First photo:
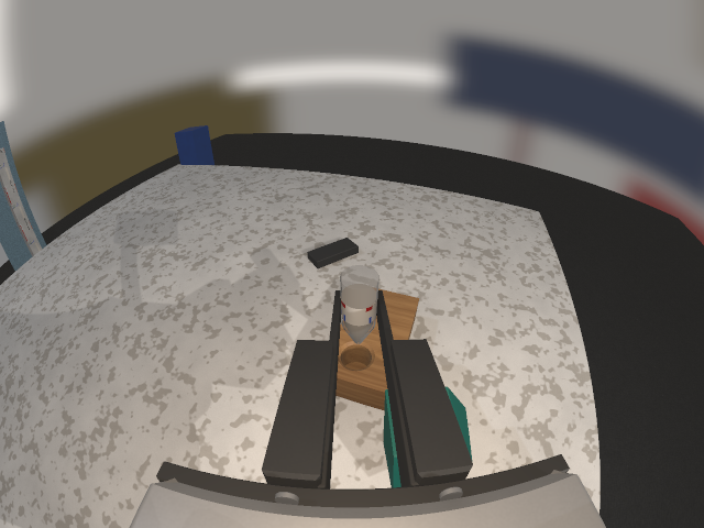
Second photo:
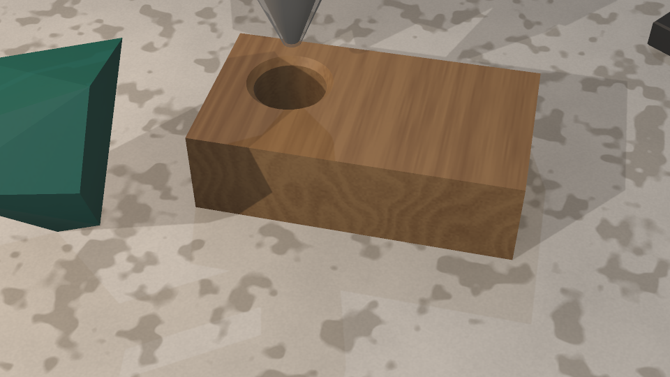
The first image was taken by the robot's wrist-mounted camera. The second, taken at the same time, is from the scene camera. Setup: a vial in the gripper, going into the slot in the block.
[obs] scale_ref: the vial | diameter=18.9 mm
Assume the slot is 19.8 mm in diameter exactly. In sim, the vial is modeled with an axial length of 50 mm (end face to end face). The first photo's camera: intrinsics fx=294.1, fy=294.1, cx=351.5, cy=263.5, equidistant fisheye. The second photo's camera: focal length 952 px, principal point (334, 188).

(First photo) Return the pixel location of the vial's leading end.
(358, 341)
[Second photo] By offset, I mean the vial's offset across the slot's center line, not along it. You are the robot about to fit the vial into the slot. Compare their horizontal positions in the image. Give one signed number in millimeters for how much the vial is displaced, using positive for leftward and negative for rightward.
-1.0 mm
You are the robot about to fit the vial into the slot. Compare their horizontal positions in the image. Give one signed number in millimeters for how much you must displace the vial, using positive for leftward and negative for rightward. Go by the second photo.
+1.0 mm
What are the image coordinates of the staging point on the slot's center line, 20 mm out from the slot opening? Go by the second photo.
(287, 19)
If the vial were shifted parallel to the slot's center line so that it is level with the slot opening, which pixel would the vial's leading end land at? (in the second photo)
(293, 83)
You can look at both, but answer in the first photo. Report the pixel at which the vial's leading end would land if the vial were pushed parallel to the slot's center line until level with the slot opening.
(357, 354)
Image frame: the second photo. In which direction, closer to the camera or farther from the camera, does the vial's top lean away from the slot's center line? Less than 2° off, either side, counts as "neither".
neither
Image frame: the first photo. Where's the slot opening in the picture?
(356, 355)
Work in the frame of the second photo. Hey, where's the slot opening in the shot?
(289, 81)
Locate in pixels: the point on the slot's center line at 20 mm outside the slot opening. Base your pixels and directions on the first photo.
(356, 335)
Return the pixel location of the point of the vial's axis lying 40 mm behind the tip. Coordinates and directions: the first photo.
(359, 292)
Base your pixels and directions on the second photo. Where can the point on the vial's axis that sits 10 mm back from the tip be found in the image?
(290, 9)
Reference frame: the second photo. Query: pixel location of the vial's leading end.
(292, 42)
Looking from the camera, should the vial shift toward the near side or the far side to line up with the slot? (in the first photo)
Near side
